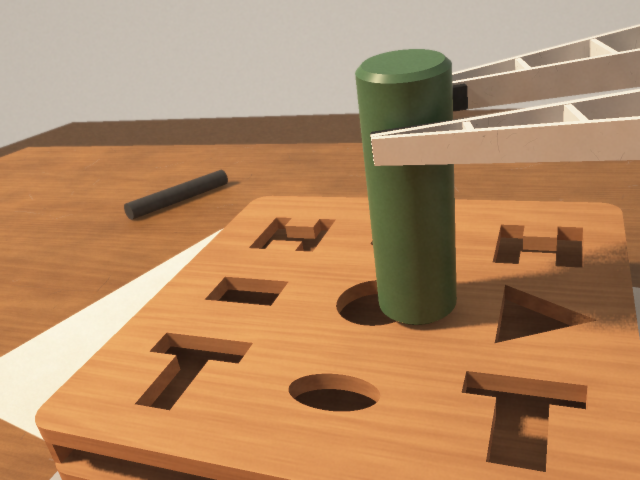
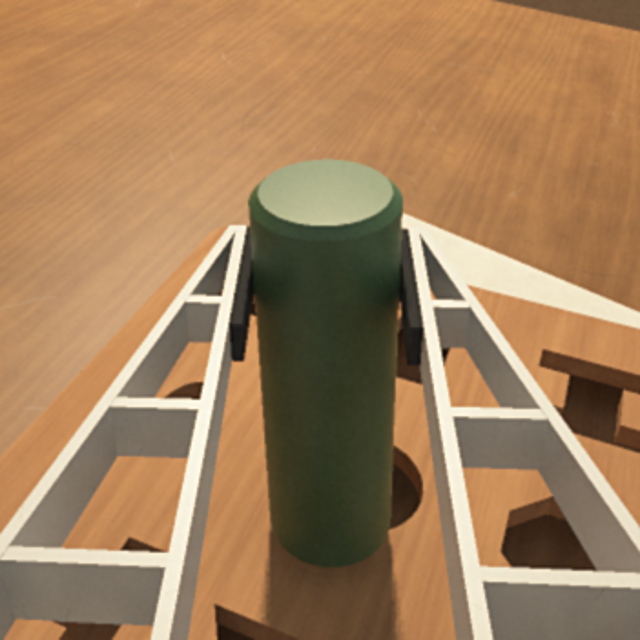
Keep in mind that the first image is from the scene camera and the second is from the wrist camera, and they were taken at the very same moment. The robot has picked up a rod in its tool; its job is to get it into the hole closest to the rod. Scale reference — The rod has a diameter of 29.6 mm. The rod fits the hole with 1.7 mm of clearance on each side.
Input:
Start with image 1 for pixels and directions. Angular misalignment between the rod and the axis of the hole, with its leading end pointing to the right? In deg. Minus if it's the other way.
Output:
0
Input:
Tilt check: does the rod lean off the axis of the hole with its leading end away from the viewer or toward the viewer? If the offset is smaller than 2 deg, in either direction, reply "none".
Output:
Away
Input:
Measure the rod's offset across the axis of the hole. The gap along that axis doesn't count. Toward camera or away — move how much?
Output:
7.4 mm away from the camera.
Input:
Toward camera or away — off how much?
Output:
7.4 mm toward the camera.
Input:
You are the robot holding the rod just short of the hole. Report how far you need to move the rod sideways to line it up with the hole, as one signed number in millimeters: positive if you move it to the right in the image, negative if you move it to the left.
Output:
-15.8 mm
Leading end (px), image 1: [417, 303]
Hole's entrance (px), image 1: [376, 301]
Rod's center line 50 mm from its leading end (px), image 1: [410, 188]
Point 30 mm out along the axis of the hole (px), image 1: [369, 235]
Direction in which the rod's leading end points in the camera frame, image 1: [0.13, 0.84, 0.52]
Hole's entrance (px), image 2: [360, 480]
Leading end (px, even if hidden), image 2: [329, 520]
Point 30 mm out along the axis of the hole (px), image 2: [370, 395]
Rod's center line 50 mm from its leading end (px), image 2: [327, 366]
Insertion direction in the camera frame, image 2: [-0.02, 0.86, 0.51]
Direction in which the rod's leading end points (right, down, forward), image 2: [0.05, 0.86, 0.51]
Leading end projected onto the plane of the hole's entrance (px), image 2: [329, 526]
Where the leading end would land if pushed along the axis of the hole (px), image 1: [418, 308]
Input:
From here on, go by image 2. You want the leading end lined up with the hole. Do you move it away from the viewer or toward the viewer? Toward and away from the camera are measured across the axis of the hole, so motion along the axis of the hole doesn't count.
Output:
Away
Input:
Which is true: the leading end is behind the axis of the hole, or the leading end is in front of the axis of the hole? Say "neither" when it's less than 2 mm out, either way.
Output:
In front
